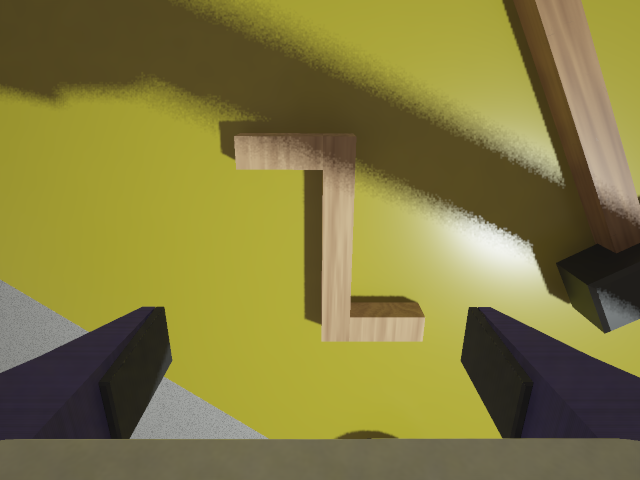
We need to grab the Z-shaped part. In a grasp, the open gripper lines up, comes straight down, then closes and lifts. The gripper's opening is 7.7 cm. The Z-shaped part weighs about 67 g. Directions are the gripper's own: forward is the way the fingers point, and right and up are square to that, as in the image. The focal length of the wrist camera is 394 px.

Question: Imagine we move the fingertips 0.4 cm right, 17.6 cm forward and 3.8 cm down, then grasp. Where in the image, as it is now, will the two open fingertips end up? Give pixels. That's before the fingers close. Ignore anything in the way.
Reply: [268, 240] and [376, 240]

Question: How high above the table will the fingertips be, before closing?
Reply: 0.4 cm

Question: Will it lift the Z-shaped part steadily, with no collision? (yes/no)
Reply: yes
